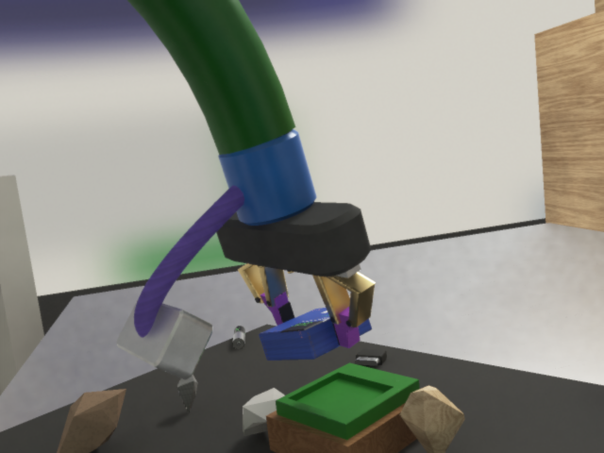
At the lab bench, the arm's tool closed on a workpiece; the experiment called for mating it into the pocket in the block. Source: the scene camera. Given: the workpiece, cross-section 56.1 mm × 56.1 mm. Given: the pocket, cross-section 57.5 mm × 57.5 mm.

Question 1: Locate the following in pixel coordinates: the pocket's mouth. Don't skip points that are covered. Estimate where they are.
(340, 392)

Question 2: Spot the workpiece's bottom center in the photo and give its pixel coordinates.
(319, 345)

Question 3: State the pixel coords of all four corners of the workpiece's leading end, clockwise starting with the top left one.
(268, 360), (323, 334), (370, 330), (313, 359)

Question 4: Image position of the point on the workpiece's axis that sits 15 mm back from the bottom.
(312, 325)

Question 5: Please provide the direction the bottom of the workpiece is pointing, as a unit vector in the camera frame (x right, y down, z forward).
[0.31, 0.95, -0.01]

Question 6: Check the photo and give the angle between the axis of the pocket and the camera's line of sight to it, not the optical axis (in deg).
66

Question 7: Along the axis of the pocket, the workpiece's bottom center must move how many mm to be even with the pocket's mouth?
45.6 mm

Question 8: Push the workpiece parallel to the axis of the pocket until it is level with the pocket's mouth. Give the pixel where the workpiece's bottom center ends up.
(326, 405)

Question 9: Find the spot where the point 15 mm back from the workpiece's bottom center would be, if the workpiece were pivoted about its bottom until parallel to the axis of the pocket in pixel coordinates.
(316, 325)

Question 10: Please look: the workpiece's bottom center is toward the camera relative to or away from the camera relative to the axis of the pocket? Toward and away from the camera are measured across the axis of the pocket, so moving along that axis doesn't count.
toward

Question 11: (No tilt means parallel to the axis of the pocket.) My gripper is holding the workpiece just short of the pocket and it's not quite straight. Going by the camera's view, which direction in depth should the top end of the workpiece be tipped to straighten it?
Toward the camera

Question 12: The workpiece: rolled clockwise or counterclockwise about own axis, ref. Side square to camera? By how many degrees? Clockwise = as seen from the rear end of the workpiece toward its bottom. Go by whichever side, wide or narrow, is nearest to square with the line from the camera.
36 degrees counterclockwise

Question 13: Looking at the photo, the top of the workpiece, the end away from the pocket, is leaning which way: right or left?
left

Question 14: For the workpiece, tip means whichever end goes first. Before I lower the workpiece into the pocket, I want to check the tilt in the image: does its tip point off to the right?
Yes

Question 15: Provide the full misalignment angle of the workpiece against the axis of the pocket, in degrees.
14
